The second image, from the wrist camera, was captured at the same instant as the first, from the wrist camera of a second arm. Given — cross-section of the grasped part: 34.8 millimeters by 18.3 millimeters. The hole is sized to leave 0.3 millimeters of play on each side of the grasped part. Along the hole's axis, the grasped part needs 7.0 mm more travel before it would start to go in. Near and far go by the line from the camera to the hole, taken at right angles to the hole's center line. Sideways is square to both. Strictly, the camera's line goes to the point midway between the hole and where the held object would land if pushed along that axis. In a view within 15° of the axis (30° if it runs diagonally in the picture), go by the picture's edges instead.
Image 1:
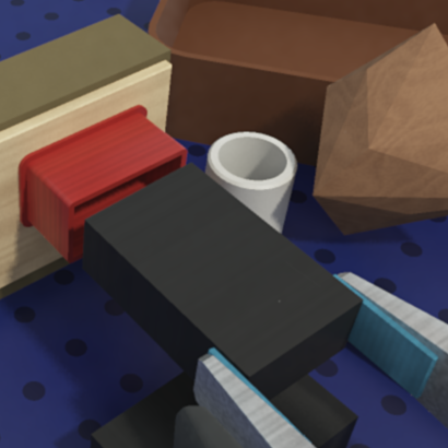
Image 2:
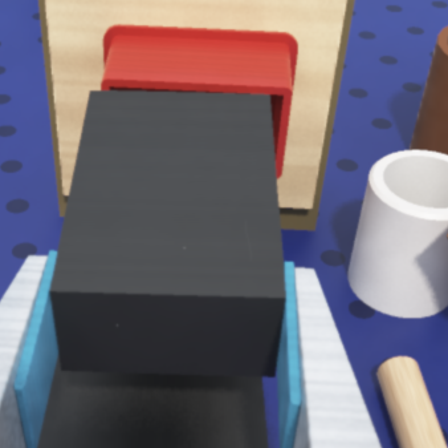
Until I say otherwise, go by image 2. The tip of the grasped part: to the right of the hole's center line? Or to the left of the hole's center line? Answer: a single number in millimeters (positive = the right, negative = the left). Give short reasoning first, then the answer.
Tip at (179, 132), hole at (194, 131)
Gap along the axis ≈ 7.0 mm
Pushed straight in, it lands at (181, 114)
Its miss has a component of 14.8 px to the left
Scale that way ≈ 4.79 px/mm
Offset = 14.8 / 4.79 = 3.1 mm
Answer: -3.1
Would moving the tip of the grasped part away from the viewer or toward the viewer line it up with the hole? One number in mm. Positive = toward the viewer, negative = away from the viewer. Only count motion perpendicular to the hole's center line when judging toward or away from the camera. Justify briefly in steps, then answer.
Image 2: tip at (179, 132), hole at (194, 131)
Image 1: tip at (136, 215), hole at (127, 206)
Let g be the gap along the axis, d the offset away from image 2's camera, and s the offset to the right in image 2
s ≈ -3.1 mm
In image 2 it looks 0.4 mm out along the axis: 0.53 g + 0.85 d + 0.01 s = 0.4
In image 1 it looks 3.2 mm out along the axis: 0.84 g + 0.43 d + 0.33 s = 3.2
Solving: g = 7.0 mm, d = -3.9 mm
Answer: -3.9
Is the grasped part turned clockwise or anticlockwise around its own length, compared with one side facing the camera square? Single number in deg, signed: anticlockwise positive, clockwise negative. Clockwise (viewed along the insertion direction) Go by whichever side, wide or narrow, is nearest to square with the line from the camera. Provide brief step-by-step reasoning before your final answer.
Across its tip, its midline runs from (93, 130) to (265, 134)
Square to the camera, that would run from (92, 127) to (265, 137)
So it's rolled about 2° anticlockwise
Answer: 2
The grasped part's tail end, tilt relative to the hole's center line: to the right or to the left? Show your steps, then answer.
Tip at (179, 132)
50 mm back along its center line: (169, 312)
If it were straight, that would be at (159, 304)
The difference has a component of 10.0 px to the right
At about 6.33 px/mm, that's 10.0 / 6.33 = 1.6 mm
Its tail end leans asin(1.6 / 50) = 2° that way, so its tip points to the left
Answer: right
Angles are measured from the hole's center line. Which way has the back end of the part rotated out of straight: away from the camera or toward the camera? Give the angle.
Away from the camera, 2°
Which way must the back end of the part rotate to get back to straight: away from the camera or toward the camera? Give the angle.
Toward the camera, 2°
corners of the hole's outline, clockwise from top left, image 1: (74, 207), (182, 154), (175, 205), (73, 257)
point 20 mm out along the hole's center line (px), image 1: (177, 251)
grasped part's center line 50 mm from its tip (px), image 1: (282, 346)
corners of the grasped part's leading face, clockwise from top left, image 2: (89, 90), (269, 94), (262, 171), (96, 167)
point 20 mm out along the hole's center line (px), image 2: (189, 187)
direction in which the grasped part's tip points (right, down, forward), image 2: [0.04, -0.72, 0.70]
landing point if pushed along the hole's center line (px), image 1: (119, 199)
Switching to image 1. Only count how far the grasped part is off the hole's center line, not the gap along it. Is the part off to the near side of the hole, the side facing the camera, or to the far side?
near
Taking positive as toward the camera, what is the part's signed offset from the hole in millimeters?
+4.9 mm
